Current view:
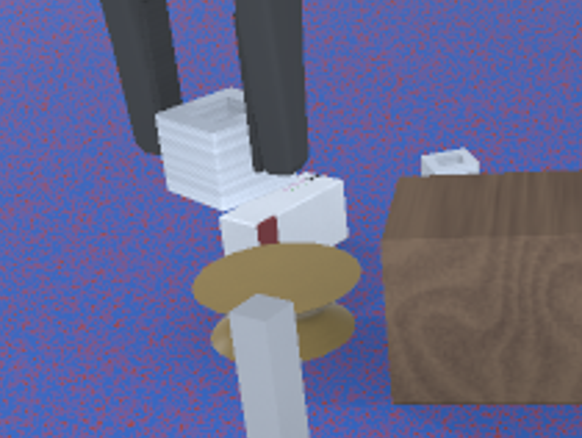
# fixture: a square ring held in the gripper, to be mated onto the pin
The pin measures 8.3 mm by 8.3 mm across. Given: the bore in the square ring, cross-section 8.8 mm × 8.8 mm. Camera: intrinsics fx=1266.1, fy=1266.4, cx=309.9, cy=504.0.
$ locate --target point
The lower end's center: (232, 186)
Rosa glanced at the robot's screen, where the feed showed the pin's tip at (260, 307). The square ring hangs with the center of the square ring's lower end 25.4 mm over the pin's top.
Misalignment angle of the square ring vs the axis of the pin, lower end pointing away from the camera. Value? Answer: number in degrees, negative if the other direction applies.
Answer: 0
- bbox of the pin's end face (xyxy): [228, 293, 293, 321]
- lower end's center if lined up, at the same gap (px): (242, 169)
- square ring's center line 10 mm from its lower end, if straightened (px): (224, 125)

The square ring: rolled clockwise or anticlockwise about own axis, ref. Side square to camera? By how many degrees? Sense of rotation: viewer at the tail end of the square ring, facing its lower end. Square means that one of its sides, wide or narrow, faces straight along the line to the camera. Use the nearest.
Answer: anticlockwise, 35°
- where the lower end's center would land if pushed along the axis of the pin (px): (252, 325)
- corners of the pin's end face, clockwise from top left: (228, 312), (256, 293), (293, 301), (265, 321)

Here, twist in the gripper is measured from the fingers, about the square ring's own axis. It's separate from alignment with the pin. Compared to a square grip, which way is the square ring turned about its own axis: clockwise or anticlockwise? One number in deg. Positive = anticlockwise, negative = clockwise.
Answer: -14

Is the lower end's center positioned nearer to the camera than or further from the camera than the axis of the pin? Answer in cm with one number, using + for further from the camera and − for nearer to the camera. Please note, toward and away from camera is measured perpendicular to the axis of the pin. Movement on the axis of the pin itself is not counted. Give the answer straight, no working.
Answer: -0.7

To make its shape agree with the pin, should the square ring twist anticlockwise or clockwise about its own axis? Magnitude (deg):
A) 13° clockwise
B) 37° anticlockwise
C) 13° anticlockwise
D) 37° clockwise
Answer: C

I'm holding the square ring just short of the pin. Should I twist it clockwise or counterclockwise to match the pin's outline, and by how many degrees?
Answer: Counterclockwise, 13 degrees.
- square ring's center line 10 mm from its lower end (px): (224, 125)
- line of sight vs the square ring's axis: 69°
